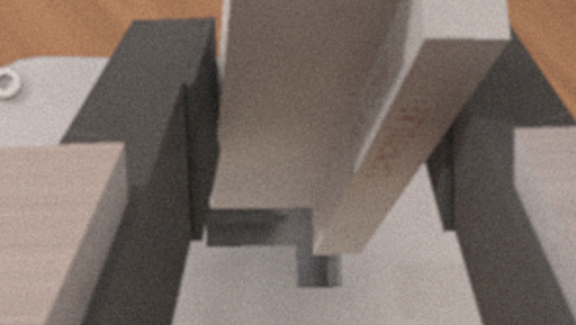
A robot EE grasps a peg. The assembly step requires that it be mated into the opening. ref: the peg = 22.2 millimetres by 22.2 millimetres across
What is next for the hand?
It's lined up and straight, so push it straight in.

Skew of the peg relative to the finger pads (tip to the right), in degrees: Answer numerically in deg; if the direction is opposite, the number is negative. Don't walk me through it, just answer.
-6

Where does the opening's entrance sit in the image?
[273, 219]

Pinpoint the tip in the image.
[284, 180]

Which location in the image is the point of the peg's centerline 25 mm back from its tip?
[298, 135]

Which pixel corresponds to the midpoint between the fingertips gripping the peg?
[318, 79]

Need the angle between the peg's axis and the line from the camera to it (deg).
14°

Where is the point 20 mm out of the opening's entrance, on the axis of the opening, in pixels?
[282, 192]

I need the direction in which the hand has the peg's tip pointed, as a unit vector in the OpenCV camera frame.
[-0.11, 0.43, 0.90]

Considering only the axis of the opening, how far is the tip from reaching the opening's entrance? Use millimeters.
Hard to tell when looking along the axis: roughly 14 to 36 mm. A side view would settle it.

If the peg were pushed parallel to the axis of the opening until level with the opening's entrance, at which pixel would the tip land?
[273, 217]

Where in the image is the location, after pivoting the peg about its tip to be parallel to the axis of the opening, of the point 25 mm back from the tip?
[298, 134]

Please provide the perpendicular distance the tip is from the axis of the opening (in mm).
0.3 mm
